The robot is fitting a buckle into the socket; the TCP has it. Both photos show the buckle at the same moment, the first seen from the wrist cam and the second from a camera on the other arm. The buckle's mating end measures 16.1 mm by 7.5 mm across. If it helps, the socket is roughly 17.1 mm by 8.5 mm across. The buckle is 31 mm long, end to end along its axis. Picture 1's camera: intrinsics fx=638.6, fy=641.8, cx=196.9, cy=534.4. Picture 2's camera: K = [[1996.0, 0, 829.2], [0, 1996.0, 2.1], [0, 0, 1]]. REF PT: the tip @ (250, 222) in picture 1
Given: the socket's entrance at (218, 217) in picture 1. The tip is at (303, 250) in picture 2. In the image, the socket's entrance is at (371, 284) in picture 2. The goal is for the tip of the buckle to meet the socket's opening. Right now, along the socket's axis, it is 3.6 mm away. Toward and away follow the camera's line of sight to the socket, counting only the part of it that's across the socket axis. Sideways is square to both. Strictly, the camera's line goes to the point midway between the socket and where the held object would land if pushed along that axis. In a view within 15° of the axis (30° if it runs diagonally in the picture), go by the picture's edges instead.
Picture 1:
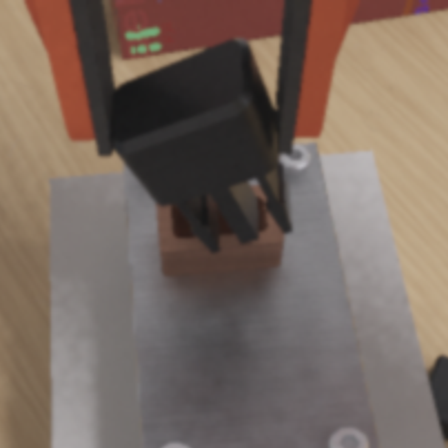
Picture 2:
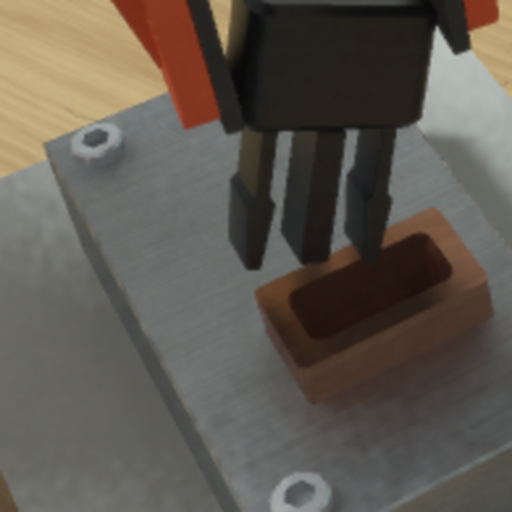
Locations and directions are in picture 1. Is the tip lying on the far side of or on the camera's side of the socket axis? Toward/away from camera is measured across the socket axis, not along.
camera's side
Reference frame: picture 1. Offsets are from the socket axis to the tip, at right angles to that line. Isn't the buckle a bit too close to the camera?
Yes
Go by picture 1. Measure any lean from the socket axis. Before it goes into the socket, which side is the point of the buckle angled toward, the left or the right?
It's angled toward the right.
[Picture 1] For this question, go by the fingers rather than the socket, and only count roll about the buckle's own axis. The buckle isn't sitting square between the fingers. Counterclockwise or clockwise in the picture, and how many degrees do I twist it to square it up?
Clockwise, 3°
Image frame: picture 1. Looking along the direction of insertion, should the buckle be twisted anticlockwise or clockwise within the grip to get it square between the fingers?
clockwise
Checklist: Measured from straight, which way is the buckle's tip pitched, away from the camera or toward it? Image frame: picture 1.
The tip is pitched 15° away from the camera.
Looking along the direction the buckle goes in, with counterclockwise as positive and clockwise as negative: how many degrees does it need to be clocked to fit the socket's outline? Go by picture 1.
6°
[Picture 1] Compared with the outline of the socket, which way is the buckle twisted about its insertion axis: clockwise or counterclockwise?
It's twisted clockwise.
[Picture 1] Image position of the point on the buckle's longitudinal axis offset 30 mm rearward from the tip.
(176, 95)
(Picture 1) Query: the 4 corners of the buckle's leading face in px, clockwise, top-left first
(209, 213), (290, 190), (292, 232), (211, 254)
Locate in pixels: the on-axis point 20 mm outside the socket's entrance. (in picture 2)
(338, 155)
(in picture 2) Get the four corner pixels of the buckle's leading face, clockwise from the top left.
(228, 238), (357, 230), (378, 261), (246, 270)
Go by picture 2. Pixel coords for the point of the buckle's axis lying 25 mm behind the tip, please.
(331, 38)
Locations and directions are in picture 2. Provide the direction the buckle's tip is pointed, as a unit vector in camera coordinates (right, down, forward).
[-0.20, 0.93, 0.31]
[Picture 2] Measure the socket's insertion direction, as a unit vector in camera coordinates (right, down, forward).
[0.02, 0.76, 0.65]
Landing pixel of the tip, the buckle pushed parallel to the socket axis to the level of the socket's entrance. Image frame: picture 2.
(310, 272)
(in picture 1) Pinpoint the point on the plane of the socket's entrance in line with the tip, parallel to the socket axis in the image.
(249, 239)
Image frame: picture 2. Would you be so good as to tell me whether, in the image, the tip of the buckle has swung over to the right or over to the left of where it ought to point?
It has swung 20° over to the left.
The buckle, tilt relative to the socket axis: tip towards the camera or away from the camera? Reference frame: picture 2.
towards
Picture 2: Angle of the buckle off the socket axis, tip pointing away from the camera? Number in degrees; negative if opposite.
-17
